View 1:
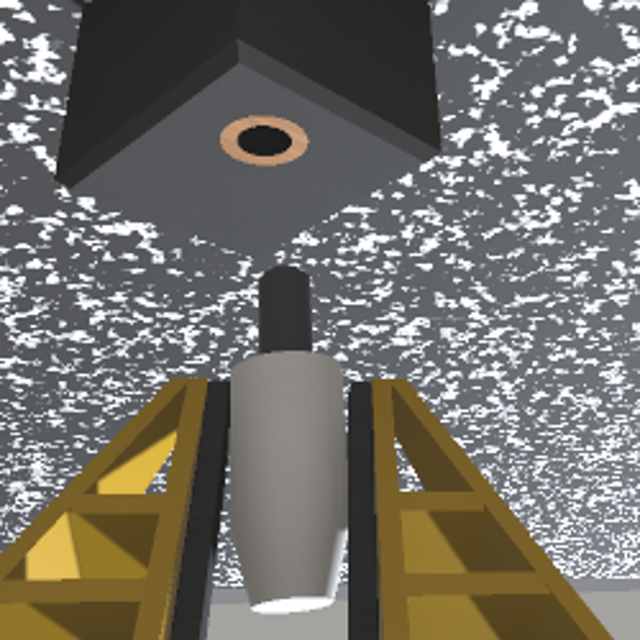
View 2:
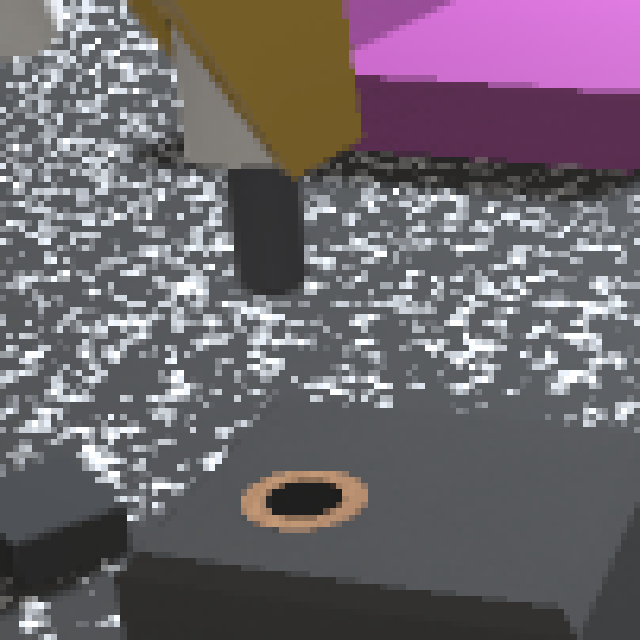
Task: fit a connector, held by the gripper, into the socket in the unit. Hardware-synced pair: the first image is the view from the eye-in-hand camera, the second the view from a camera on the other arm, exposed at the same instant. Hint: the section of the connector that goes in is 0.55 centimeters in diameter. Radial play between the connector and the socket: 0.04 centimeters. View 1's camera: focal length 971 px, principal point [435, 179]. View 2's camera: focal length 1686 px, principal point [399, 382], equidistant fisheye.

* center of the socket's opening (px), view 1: [264, 141]
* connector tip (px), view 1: [284, 273]
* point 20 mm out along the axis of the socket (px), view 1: [259, 300]
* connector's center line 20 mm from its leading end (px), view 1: [289, 462]
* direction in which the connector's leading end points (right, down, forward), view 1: [-0.10, -0.84, 0.53]
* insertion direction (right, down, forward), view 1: [-0.07, -0.84, 0.53]
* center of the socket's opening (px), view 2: [304, 499]
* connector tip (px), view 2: [274, 287]
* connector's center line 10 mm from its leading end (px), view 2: [261, 160]
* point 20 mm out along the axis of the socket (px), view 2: [282, 260]
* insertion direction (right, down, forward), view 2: [0.06, 0.91, 0.41]
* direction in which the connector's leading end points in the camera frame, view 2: [0.07, 0.92, 0.38]
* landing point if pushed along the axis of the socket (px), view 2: [293, 486]
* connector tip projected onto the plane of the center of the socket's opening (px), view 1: [286, 141]
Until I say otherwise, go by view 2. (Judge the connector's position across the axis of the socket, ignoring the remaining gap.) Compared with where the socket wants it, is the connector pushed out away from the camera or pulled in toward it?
Pushed out
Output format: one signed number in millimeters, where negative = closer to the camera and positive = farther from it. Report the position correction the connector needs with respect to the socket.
-2
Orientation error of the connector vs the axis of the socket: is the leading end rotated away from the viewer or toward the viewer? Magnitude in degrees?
2° toward
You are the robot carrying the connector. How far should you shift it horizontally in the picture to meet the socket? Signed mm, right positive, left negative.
+1 mm
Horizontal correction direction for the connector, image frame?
right
